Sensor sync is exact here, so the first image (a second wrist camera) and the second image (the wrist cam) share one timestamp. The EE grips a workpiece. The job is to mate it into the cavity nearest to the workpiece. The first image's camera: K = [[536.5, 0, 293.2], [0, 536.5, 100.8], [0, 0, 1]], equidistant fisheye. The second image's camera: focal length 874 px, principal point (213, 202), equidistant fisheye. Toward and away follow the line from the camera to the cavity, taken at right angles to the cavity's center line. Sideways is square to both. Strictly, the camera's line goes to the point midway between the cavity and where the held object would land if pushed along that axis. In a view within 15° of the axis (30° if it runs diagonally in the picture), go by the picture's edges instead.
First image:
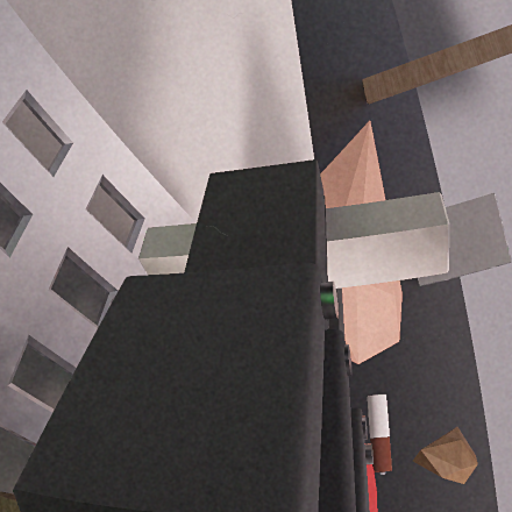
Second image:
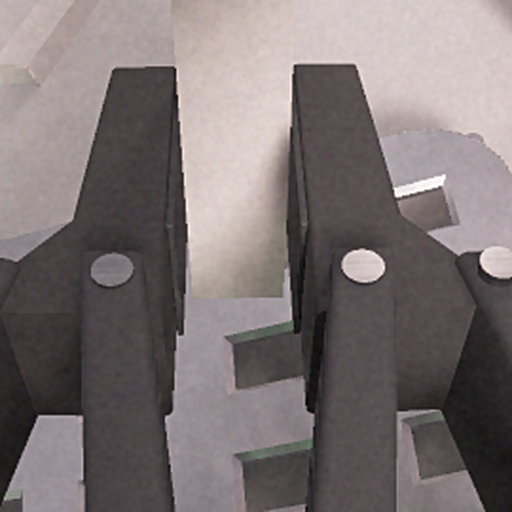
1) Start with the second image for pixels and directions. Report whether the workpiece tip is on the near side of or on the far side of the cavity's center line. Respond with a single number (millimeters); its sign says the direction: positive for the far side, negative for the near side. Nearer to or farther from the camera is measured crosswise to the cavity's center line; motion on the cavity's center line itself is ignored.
+3
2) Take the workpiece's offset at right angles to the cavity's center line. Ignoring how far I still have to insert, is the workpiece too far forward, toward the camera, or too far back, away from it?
It's too far back.
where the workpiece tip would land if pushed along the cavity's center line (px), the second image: (271, 336)
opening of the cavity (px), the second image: (272, 354)
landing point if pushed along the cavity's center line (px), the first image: (91, 277)
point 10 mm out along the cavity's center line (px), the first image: (114, 285)
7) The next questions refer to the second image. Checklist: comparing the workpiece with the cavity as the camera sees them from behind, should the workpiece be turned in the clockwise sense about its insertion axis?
No
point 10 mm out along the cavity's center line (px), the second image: (256, 329)
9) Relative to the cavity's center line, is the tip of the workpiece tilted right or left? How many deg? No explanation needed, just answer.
19° left
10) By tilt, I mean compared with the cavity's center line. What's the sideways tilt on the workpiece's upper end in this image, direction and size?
Right, 19°
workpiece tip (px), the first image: (154, 265)
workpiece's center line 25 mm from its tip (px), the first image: (268, 256)
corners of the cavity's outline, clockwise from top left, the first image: (69, 254), (113, 291), (101, 325), (54, 288)
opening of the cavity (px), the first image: (85, 290)
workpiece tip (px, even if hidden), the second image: (237, 279)
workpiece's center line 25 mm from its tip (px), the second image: (236, 167)
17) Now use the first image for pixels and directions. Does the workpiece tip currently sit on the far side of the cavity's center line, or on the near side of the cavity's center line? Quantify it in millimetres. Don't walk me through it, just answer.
3 mm to the far side
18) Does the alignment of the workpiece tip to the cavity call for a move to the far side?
no
